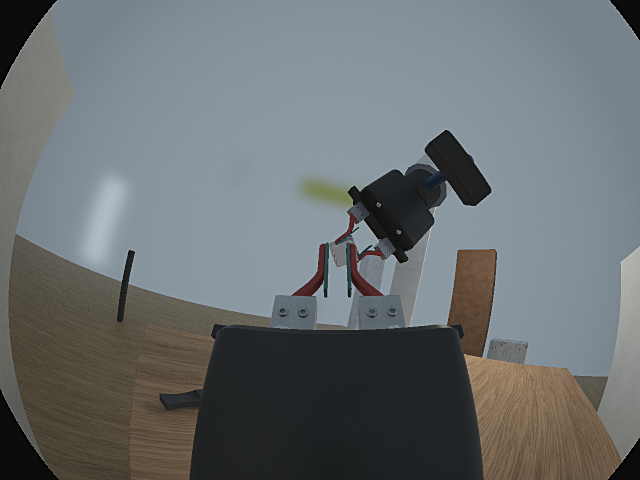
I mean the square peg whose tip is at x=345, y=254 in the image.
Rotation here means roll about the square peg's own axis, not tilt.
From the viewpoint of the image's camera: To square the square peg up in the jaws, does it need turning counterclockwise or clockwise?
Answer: Counterclockwise
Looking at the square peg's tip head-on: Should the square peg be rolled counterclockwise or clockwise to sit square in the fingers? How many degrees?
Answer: 16° counterclockwise
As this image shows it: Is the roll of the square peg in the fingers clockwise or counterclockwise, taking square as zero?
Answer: Clockwise
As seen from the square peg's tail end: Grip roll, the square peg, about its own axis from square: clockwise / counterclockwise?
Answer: Counterclockwise
